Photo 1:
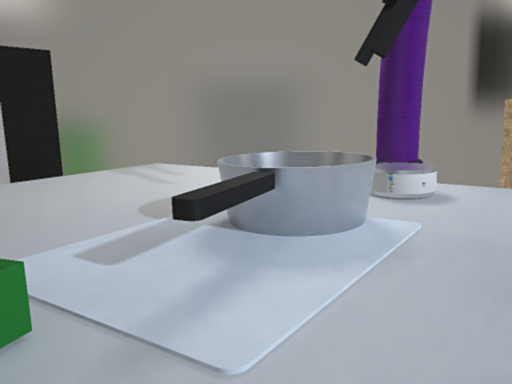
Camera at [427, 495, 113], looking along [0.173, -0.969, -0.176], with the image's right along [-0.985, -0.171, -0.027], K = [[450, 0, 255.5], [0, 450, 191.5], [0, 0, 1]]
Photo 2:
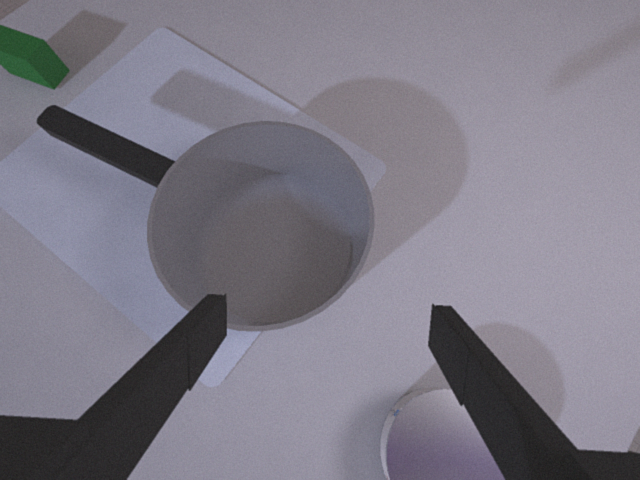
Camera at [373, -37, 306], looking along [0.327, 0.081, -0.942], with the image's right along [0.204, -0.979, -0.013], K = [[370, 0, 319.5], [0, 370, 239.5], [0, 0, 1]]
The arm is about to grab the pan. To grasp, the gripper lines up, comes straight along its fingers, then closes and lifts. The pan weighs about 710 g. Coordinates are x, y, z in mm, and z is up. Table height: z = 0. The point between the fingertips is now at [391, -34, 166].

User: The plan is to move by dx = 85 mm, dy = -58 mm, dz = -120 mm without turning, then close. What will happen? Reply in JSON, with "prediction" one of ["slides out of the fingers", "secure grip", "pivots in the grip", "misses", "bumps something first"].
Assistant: {"prediction": "bumps something first"}
